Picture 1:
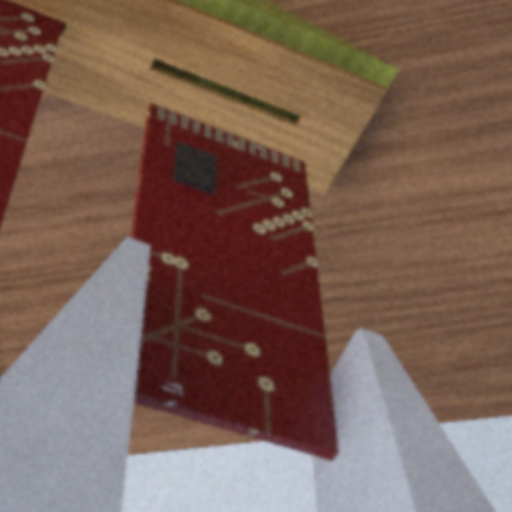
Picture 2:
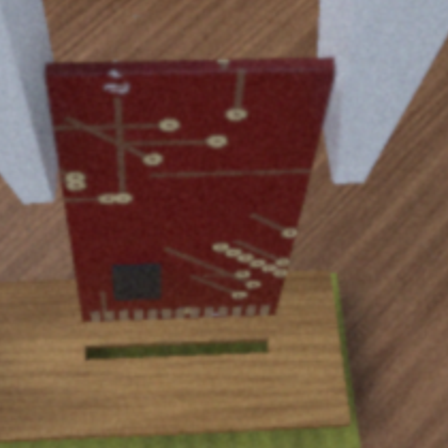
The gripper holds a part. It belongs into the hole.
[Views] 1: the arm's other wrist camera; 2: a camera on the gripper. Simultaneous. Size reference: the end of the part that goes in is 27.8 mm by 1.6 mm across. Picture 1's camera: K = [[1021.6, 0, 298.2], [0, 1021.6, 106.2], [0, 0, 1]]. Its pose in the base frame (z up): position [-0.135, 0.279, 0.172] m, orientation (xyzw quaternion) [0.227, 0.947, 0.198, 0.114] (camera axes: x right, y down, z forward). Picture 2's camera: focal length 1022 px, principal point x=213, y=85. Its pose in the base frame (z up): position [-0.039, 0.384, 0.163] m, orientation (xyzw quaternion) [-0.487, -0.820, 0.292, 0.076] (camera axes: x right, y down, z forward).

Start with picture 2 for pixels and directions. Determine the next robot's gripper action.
It's lined up and straight, so guide it straight in.
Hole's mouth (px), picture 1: x=227, y=94
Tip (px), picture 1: x=227, y=135
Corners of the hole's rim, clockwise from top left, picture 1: x=155, y=59, x=303, y=117, x=297, y=127, x=149, y=69
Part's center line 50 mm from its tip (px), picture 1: x=227, y=354
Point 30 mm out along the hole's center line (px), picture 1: x=227, y=193
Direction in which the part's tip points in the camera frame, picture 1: [-0.06, -0.51, 0.86]
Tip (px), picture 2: x=179, y=314
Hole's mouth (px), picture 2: x=177, y=348
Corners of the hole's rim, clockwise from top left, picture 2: x=85, y=345, x=268, y=337, x=269, y=352, x=85, y=359
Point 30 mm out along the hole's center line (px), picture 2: x=182, y=266
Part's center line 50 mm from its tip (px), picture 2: x=188, y=129
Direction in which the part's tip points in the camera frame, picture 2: [-0.05, 0.57, 0.82]
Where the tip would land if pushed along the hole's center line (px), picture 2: x=177, y=348
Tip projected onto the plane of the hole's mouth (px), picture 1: x=227, y=93
